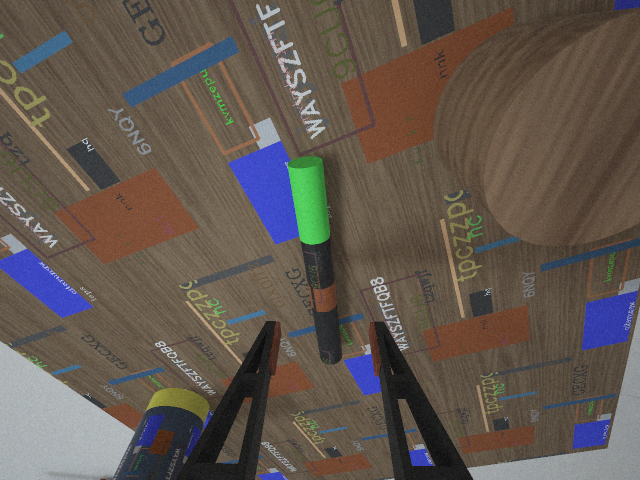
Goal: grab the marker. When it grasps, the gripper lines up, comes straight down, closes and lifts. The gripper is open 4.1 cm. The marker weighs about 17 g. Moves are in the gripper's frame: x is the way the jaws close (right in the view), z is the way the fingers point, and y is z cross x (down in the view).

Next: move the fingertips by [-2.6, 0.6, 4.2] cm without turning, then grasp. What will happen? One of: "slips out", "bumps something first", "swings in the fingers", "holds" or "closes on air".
bumps something first
